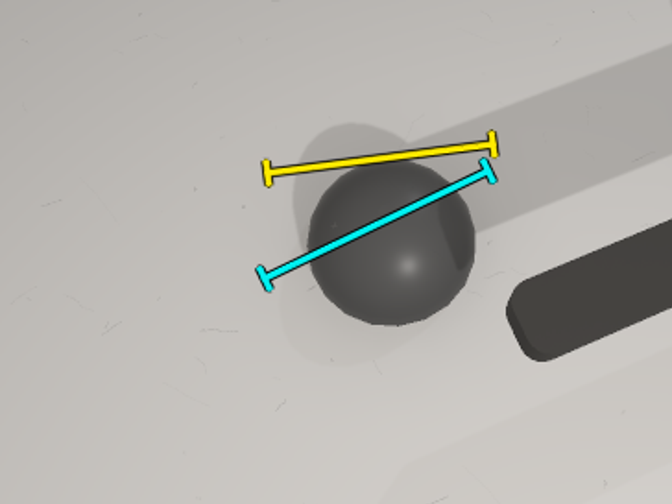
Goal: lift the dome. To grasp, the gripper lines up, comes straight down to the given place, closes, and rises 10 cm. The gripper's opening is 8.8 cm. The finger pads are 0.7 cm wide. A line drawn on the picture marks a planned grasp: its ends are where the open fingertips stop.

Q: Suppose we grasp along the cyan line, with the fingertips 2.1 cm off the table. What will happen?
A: It slips out of the fingers as they lift.
